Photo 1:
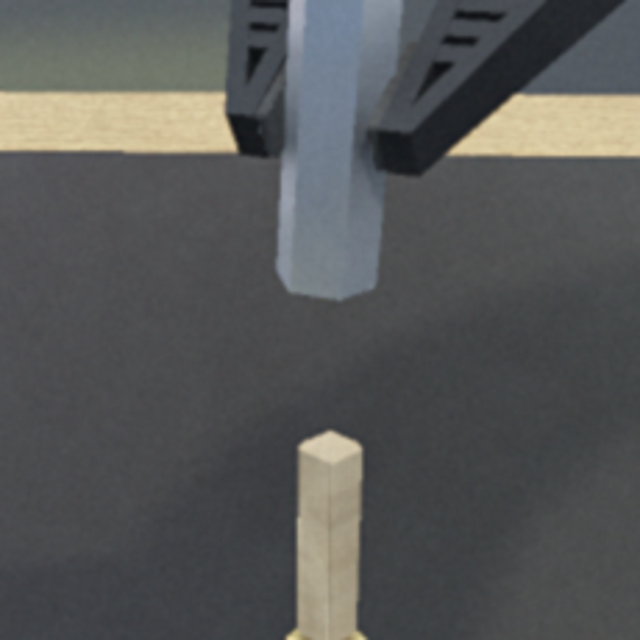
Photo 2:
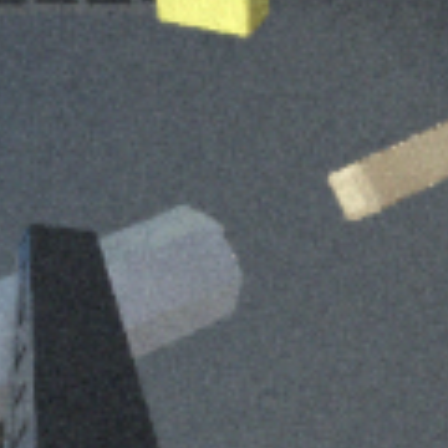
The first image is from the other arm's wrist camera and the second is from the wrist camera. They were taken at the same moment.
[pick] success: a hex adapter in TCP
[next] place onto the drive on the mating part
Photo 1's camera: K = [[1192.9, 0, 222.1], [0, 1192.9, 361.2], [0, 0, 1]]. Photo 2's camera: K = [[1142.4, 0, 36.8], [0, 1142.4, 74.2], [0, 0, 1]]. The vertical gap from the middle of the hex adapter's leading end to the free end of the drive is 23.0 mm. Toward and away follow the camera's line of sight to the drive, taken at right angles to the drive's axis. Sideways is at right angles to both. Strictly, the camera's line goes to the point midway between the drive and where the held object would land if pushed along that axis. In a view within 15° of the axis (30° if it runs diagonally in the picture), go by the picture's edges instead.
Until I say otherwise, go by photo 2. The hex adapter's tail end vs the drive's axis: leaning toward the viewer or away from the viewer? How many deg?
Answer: 5° away
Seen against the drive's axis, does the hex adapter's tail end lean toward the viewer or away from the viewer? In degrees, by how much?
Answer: 5° away
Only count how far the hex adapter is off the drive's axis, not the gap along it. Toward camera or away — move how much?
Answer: 1.4 mm away from the camera.
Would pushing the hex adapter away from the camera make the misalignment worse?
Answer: No
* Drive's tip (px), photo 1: [330, 441]
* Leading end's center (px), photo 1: [325, 280]
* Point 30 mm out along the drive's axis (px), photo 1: [335, 230]
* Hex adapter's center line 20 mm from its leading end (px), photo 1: [336, 130]
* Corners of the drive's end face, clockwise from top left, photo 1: [303, 441], [329, 428], [357, 441], [331, 454]
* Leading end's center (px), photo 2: [210, 257]
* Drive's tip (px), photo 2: [348, 194]
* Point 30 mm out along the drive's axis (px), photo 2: [156, 284]
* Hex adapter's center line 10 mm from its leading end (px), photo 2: [136, 289]
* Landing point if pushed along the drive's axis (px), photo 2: [354, 190]
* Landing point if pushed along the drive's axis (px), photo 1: [322, 438]
